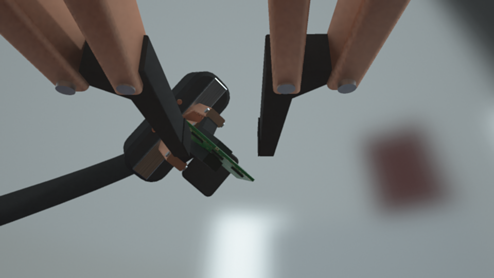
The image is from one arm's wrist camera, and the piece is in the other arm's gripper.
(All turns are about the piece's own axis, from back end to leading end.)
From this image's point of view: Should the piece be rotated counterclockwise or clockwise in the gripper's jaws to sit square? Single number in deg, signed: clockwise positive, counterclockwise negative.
0
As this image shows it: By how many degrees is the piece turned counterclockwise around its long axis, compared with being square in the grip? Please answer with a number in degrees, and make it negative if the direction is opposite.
0
